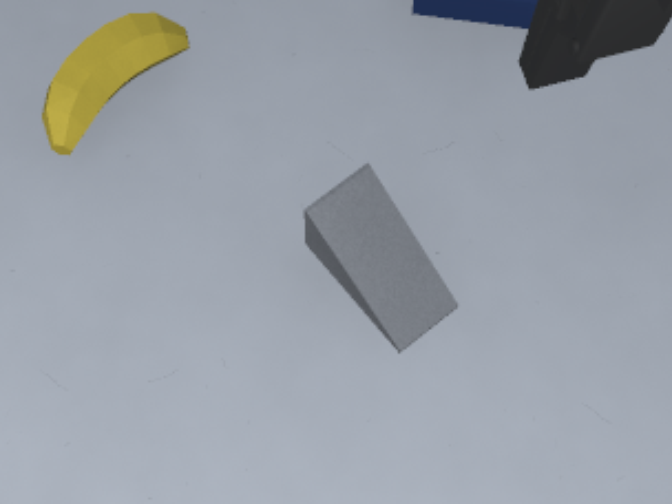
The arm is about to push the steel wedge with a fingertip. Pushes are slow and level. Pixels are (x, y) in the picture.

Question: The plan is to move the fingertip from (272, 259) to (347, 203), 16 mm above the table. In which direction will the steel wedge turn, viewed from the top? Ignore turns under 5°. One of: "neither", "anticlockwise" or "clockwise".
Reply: clockwise
